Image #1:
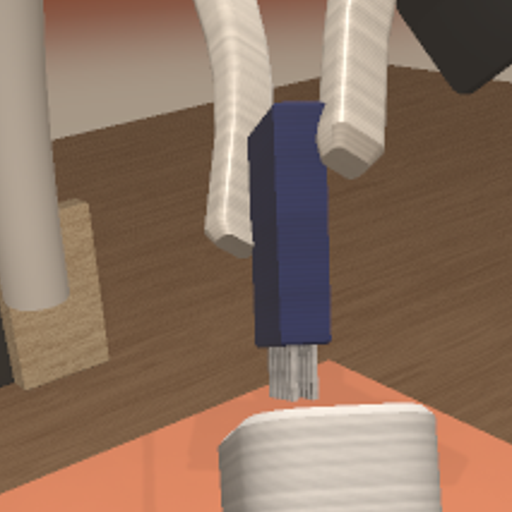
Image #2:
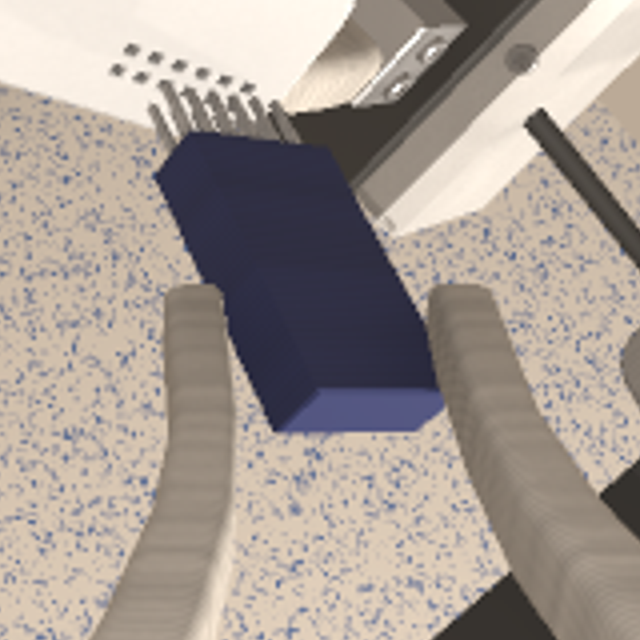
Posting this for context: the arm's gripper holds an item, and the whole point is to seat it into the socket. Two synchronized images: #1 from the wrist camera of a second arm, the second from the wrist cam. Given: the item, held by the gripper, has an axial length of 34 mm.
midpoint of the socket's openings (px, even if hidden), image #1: [288, 419]
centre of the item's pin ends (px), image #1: [292, 398]
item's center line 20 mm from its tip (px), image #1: [287, 236]
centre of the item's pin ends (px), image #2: [213, 104]
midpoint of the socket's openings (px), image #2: [183, 80]
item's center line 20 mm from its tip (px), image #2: [301, 277]
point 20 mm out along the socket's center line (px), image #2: [231, 242]
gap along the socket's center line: 0.23 cm
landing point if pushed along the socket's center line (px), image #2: [208, 86]
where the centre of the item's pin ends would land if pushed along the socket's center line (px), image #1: [293, 416]

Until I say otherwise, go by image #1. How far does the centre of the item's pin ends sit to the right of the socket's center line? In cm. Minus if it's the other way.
+0.07

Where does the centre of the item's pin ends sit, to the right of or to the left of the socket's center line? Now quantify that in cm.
0.07 cm right

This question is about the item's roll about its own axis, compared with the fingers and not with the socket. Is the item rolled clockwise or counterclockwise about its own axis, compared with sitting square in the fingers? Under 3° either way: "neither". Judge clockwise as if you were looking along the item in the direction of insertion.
clockwise

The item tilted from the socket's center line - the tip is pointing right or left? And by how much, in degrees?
2° left

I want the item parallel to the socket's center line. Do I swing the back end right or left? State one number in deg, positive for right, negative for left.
-2

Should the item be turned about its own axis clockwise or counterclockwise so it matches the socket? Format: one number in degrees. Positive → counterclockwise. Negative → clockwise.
0

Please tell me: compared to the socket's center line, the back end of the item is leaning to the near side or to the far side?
near side

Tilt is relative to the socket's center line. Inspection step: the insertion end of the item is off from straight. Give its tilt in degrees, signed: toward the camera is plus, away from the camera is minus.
-12°

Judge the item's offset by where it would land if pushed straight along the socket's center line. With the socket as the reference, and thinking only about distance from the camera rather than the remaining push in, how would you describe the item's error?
Closer to the camera than the target

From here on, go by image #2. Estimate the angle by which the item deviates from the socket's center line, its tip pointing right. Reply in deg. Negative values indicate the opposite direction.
-8

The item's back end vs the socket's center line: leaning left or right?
right

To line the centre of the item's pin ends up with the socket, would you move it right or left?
left

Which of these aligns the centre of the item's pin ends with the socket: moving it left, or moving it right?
left

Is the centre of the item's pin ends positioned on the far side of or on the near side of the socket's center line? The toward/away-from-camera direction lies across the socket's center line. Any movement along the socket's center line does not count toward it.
far side
